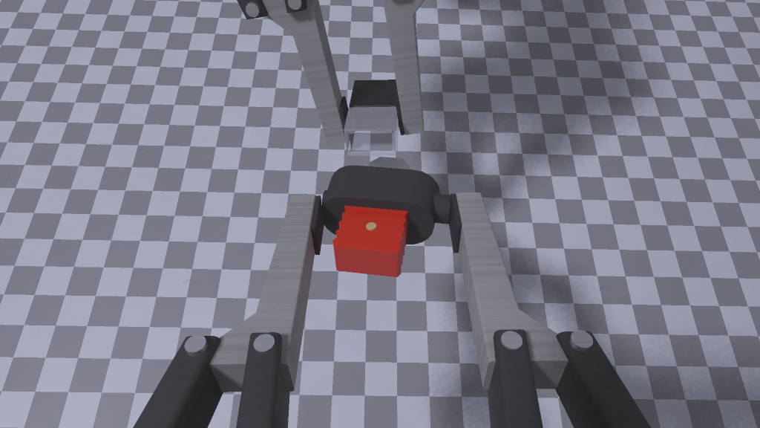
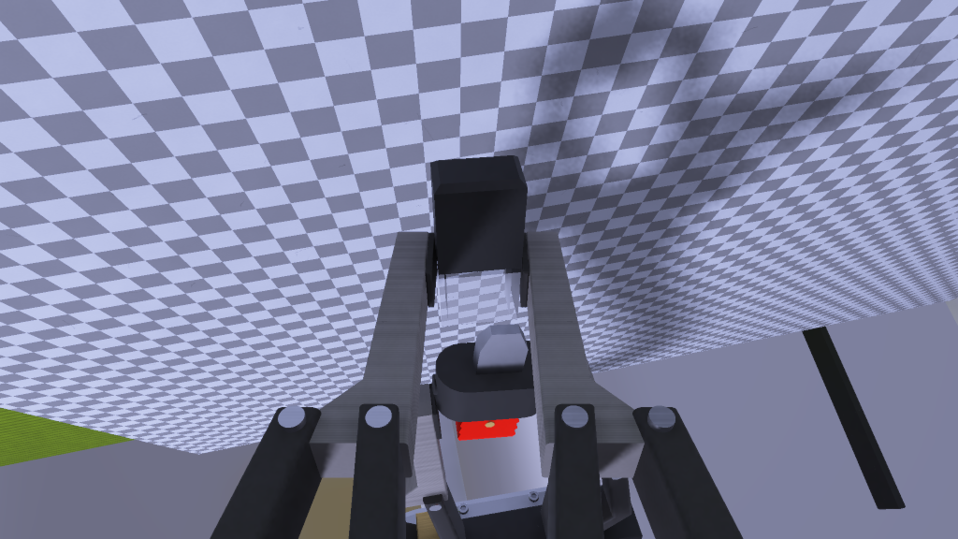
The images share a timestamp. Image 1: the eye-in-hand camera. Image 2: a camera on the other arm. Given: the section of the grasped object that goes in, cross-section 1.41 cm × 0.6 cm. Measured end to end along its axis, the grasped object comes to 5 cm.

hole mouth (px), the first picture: [371, 143]
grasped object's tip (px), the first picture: [391, 161]
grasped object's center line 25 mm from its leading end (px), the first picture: [380, 205]
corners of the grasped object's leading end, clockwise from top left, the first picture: [380, 156], [402, 158], [402, 166], [380, 164]
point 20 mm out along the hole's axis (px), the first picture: [367, 174]
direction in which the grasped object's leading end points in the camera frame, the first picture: [0.16, -0.65, 0.74]
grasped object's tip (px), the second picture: [505, 329]
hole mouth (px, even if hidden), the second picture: [476, 307]
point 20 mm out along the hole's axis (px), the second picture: [476, 353]
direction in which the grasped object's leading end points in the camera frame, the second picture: [0.12, -0.72, -0.69]
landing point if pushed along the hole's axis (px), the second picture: [506, 302]
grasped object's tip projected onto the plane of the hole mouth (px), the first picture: [392, 144]
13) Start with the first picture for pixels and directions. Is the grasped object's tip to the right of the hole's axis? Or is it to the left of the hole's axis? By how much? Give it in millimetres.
8 mm right
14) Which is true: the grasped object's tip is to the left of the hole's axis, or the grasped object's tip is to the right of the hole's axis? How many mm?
8 mm right
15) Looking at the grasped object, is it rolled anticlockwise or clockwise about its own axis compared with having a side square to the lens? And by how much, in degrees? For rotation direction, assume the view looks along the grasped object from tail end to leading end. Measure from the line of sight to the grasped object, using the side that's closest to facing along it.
12 degrees anticlockwise
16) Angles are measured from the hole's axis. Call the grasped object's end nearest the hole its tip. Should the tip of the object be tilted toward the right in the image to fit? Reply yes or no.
no
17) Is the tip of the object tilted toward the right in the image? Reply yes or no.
yes
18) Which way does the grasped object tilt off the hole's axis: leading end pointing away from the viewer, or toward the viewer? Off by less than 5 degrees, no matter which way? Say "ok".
ok
